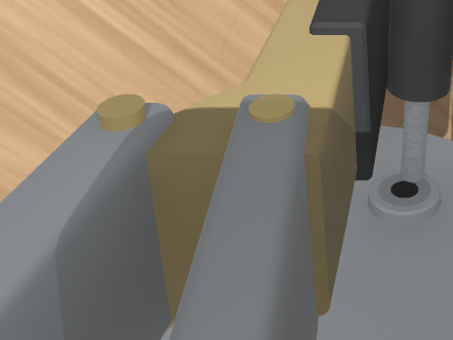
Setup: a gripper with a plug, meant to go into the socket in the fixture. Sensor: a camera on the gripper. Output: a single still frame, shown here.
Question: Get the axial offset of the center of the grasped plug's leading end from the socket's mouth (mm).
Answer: 0

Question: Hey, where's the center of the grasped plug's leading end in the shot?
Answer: [412, 177]

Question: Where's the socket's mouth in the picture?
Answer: [404, 189]

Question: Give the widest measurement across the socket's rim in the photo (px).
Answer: 28

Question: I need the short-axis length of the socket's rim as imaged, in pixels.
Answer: 17

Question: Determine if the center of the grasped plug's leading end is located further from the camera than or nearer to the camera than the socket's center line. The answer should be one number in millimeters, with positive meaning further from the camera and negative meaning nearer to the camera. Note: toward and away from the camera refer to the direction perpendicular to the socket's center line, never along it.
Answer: 3

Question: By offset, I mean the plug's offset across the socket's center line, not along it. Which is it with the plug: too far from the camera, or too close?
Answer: Too far from the camera, 3 mm.

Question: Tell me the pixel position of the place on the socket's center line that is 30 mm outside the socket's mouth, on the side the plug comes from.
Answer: [406, 27]

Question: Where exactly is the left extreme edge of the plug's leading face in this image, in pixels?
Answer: [403, 177]

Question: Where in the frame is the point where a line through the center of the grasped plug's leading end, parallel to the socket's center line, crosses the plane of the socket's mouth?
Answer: [412, 178]

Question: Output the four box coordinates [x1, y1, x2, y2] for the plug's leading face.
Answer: [403, 172, 420, 182]

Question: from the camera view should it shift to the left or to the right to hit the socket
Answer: to the left

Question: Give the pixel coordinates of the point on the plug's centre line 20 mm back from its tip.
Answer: [419, 74]

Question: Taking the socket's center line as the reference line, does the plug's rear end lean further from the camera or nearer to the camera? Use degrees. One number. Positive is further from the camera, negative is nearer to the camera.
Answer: 0

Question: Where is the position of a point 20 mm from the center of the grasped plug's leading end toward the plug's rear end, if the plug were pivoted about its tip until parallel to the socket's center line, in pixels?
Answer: [413, 74]

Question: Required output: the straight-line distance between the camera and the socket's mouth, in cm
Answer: 15.6 cm
